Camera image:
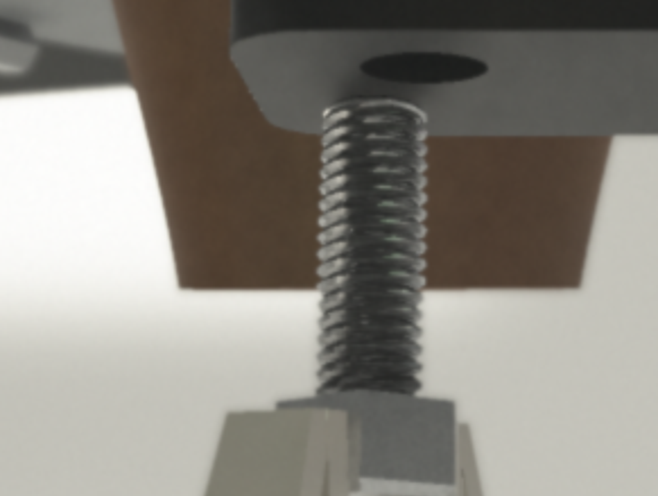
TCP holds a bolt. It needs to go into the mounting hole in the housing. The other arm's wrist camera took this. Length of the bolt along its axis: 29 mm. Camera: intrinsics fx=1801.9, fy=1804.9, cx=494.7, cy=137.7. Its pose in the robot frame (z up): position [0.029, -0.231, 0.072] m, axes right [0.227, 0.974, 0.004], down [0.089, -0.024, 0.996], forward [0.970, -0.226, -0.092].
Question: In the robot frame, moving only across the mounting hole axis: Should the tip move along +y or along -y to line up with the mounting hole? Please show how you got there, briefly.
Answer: Move right ≈ 3.5 mm, along [0.28, 0.96, 0.01]
Move to the far side ≈ -11.1 mm, along [0.95, -0.28, 0.12]
y: 3.5 × 0.96 + -11.1 × -0.28 = 6.5 mm
So: +y
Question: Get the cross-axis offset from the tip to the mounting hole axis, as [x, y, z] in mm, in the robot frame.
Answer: [-9.6, 6.5, -1.3]
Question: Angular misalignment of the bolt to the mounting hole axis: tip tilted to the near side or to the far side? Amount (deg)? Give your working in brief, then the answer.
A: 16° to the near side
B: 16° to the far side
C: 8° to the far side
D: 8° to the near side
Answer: If it were straight, the bolt would be seen about 77° from end-on
It's seen about 69° from end-on
Its rear end leans 77 - 69 = 8° to the near side, so its tip points to the far side
So: C
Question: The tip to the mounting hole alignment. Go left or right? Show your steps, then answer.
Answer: Tip at (374, 112), mounting hole at (424, 68)
Gap along the axis ≈ 0.7 mm
Pushed straight in, it lands at (375, 103)
Its miss has a component of 48.6 px left
Scale that way ≈ 13.82 px/mm
Offset = 48.6 / 13.82 = 3.5 mm
So: right
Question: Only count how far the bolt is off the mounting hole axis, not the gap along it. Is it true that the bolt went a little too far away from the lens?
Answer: Yes
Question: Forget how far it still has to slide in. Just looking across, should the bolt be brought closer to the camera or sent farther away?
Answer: closer
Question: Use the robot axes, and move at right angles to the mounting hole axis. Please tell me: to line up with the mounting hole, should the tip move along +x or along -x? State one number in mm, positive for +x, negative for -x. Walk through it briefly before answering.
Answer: Move right ≈ 3.5 mm, along [0.28, 0.96, 0.01]
Move to the far side ≈ -11.1 mm, along [0.95, -0.28, 0.12]
x: 3.5 × 0.28 + -11.1 × 0.95 = -9.6 mm
So: -9.6
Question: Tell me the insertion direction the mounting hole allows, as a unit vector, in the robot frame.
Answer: [0.12, -0.02, -0.99]
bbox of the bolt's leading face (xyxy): [323, 93, 425, 130]
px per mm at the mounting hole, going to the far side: 3.6
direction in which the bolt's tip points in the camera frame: [0.00, -0.94, 0.35]
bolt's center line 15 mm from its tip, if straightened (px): (372, 311)
